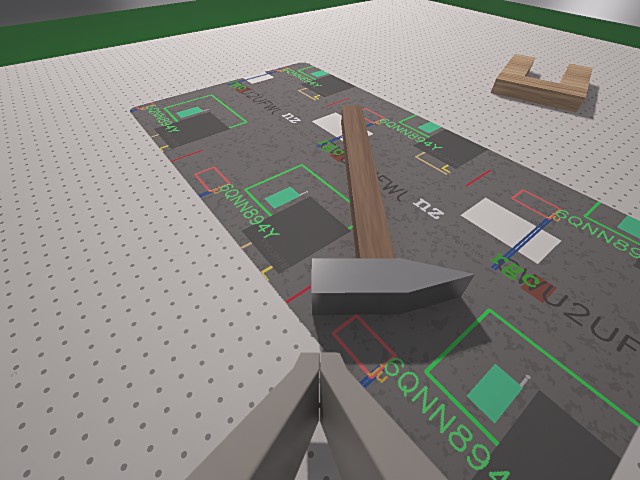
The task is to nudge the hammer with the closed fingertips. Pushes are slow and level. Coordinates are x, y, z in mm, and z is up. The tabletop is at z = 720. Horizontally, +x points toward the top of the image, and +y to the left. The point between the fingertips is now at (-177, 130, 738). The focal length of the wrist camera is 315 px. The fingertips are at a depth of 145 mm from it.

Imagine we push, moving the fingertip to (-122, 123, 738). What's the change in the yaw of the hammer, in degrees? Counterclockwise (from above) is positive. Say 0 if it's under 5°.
-12
